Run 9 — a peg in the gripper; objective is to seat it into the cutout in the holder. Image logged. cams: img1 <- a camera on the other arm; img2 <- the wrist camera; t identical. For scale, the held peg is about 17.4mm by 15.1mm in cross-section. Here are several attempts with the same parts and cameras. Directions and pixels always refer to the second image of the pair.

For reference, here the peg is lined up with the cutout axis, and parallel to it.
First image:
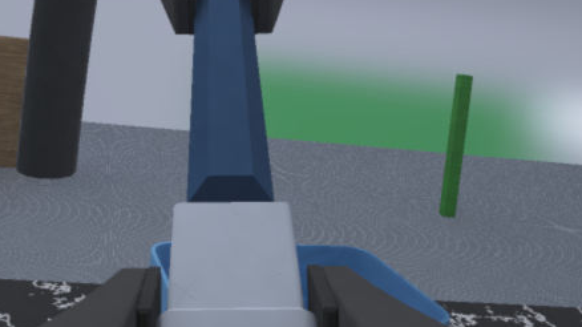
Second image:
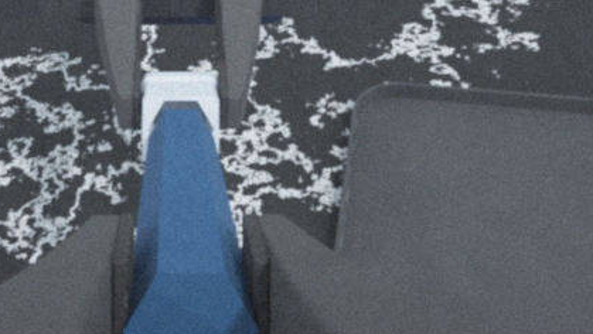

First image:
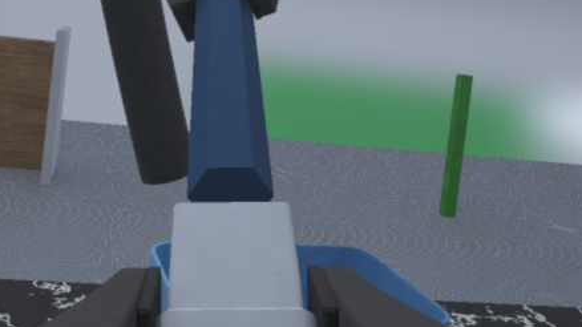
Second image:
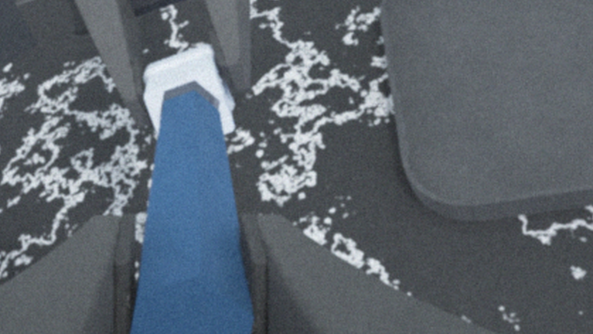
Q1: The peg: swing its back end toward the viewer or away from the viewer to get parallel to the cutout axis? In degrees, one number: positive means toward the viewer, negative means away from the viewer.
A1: 0
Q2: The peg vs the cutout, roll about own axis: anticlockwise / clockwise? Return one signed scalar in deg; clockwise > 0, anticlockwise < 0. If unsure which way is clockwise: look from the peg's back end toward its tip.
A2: 0
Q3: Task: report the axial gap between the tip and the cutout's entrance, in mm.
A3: 11 mm
